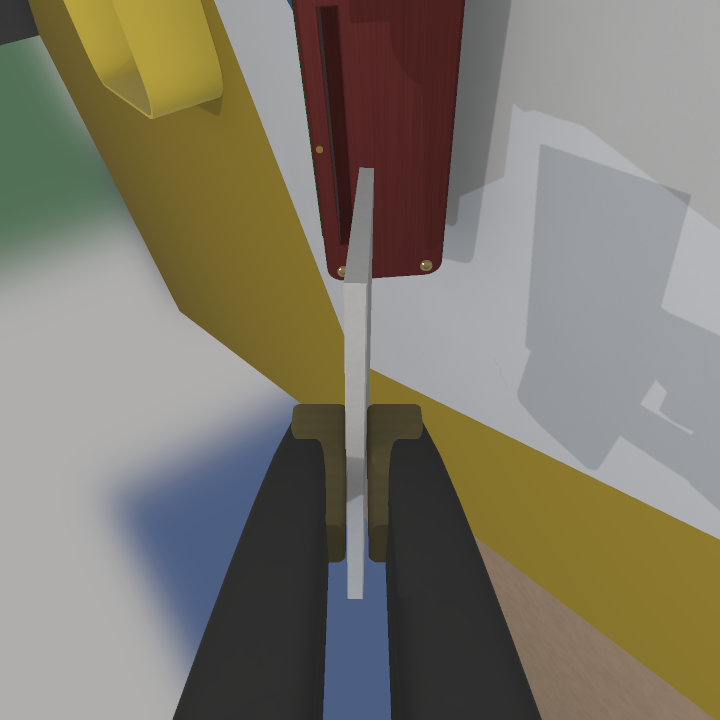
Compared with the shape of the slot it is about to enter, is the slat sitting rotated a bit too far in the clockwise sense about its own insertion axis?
Yes
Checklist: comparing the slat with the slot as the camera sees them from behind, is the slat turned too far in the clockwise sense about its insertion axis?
Yes
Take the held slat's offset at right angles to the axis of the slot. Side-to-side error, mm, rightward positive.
4 mm
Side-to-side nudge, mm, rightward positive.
-4 mm
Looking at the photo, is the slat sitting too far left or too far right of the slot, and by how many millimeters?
Too far right, 4 mm
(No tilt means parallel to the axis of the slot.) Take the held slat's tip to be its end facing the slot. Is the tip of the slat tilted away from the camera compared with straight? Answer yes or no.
yes
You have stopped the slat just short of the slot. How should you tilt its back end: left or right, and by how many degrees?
Right, 4°
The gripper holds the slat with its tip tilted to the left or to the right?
The tip is tilted to the right.
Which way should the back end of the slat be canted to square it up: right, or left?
It should be canted right.
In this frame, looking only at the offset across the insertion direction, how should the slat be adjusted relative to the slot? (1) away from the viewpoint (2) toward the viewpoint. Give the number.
2
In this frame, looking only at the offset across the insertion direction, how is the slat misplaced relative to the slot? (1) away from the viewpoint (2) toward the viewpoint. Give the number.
1
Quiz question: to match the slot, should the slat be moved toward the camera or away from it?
Toward it
